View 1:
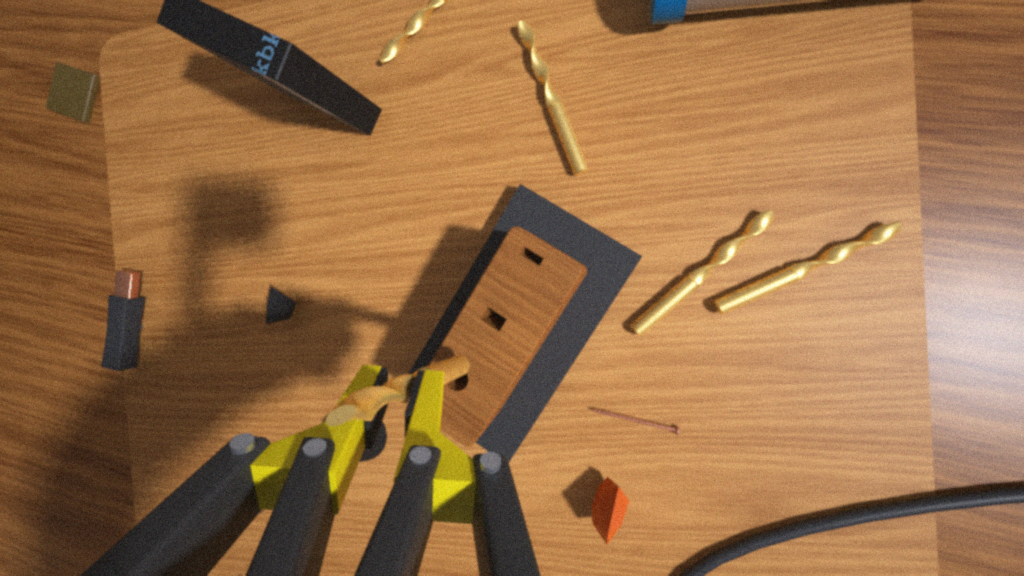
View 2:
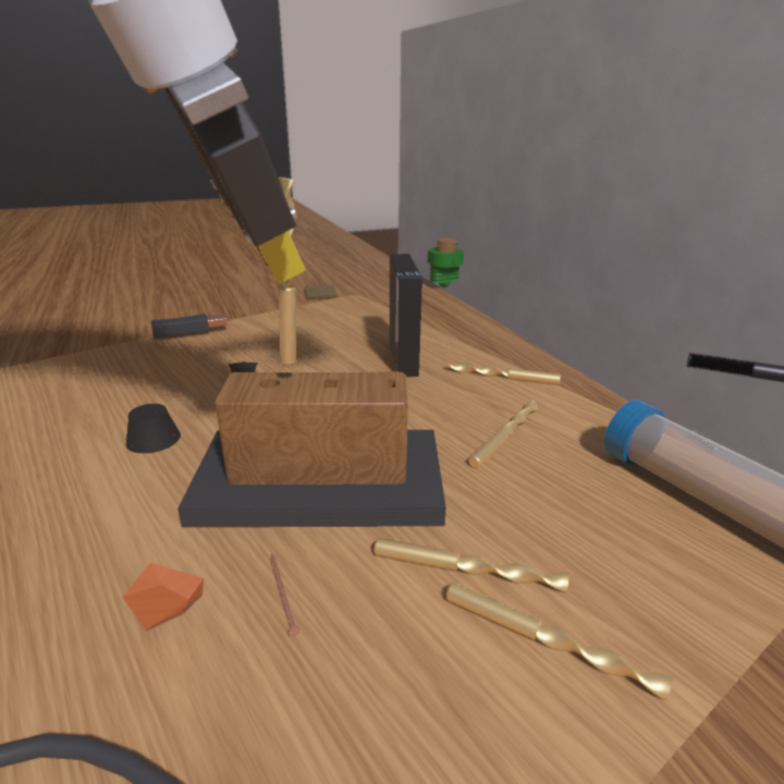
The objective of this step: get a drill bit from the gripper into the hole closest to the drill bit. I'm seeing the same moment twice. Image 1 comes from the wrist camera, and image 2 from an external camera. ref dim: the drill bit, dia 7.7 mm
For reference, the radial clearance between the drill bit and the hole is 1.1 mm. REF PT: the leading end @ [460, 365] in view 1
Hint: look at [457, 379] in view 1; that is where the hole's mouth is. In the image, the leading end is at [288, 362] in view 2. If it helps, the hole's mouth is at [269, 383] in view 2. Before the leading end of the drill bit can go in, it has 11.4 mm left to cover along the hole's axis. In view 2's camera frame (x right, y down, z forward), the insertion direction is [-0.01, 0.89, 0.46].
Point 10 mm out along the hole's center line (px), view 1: [448, 385]
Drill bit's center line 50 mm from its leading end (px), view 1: [406, 388]
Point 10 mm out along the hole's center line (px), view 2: [267, 364]
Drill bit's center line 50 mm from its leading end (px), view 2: [287, 257]
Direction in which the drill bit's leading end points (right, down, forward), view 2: [-0.07, 0.90, 0.44]
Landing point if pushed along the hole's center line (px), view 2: [290, 383]
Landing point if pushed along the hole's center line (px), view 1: [469, 359]

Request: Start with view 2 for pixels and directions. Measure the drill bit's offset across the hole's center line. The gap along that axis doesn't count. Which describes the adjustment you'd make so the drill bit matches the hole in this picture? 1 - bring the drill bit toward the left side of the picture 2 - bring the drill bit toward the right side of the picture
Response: 1

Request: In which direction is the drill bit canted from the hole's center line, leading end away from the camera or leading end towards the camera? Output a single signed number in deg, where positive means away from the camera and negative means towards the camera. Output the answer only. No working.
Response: -1

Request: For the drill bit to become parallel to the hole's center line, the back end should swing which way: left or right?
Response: Left
